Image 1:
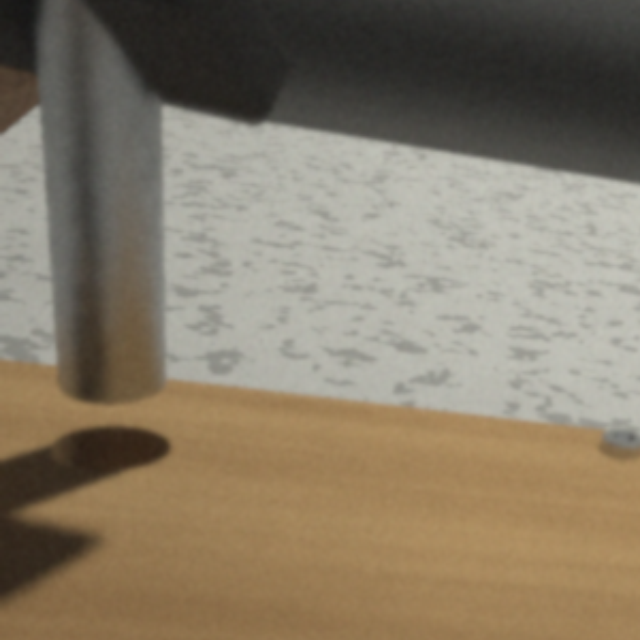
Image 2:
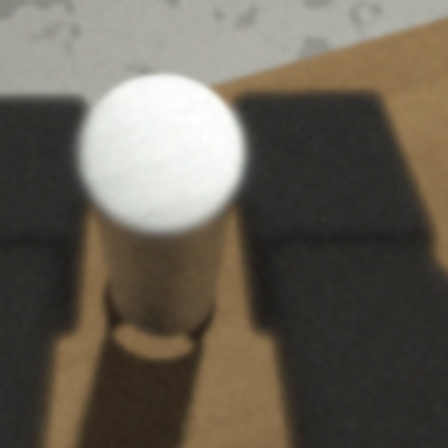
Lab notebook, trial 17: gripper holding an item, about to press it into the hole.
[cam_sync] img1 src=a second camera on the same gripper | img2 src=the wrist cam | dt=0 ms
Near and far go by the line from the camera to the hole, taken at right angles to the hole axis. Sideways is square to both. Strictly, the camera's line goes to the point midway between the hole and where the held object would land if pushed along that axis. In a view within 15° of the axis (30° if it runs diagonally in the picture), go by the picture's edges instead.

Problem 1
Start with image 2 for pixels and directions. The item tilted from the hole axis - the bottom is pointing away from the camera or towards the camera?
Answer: away

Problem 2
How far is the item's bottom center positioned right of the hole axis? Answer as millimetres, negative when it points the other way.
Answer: 0.5

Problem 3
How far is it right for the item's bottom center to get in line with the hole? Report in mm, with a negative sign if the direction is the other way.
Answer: -0.5

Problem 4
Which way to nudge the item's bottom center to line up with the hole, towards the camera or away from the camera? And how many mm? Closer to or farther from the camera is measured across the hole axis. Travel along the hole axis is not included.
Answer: away, 0.8 mm

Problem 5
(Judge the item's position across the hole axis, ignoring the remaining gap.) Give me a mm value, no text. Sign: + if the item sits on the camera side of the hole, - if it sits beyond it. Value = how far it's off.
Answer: 0.8
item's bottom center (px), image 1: (113, 381)
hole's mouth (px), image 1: (111, 447)
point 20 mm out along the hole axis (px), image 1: (115, 253)
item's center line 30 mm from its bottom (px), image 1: (100, 69)
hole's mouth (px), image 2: (159, 300)
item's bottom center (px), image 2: (163, 283)
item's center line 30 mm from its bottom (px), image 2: (161, 193)
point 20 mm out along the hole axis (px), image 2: (150, 225)
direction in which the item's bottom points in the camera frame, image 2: [0.05, 0.43, 0.90]
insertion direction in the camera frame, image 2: [0.08, 0.52, 0.85]
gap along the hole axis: 7.5 mm
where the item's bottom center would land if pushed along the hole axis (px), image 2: (165, 308)
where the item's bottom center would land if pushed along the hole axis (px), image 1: (112, 451)

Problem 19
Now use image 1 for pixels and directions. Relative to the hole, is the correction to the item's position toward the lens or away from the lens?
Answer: Away from the lens

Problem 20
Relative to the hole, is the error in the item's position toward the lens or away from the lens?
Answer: Toward the lens
